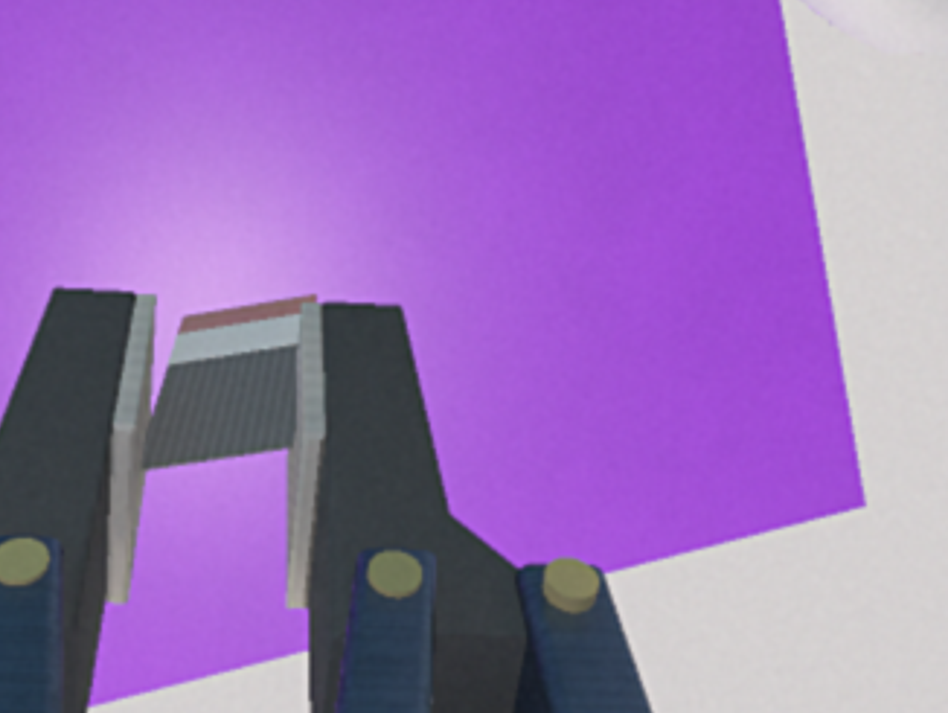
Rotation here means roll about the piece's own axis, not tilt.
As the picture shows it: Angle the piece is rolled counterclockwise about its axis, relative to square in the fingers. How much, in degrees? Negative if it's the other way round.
18
